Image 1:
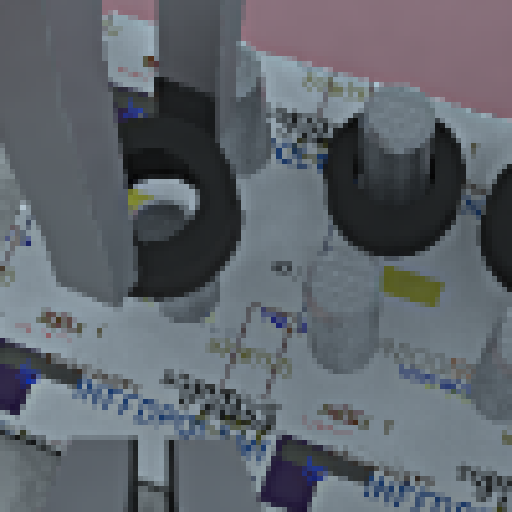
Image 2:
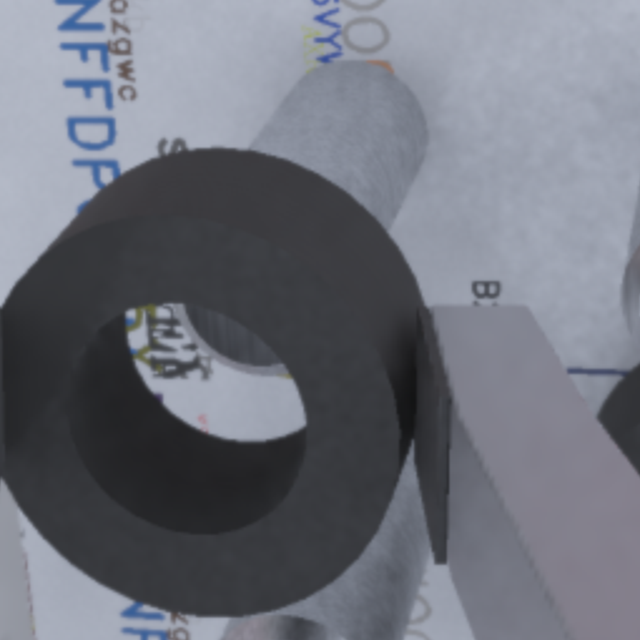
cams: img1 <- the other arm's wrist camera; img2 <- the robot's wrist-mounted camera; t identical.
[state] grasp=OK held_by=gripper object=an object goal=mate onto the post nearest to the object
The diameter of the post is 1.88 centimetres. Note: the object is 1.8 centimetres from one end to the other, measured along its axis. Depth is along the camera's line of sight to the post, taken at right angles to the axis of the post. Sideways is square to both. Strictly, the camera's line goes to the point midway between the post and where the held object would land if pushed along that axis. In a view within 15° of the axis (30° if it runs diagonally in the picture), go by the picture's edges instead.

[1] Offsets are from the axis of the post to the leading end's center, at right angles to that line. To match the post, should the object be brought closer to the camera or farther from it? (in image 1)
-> Farther
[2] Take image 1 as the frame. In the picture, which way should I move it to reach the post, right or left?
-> left
